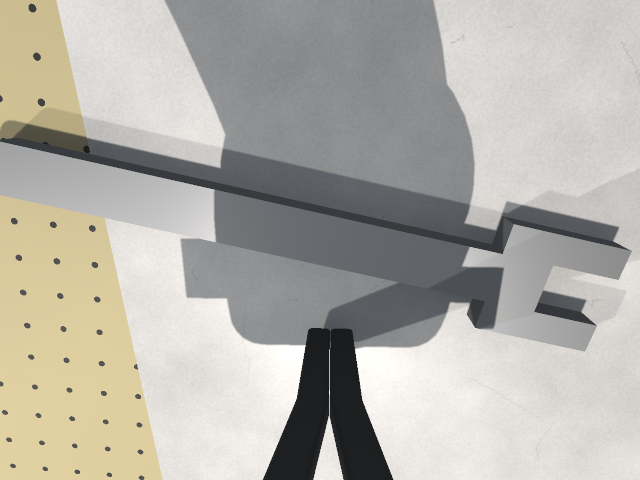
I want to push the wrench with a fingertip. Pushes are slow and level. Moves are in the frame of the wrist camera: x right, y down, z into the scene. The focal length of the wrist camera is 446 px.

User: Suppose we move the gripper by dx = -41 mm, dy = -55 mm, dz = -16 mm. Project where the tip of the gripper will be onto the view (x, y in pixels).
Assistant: [203, 179]

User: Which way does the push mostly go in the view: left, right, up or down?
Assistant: up

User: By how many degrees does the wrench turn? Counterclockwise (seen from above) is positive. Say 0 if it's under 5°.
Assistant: -13

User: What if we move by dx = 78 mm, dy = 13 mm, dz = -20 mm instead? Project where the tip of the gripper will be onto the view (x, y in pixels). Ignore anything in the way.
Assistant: [583, 396]
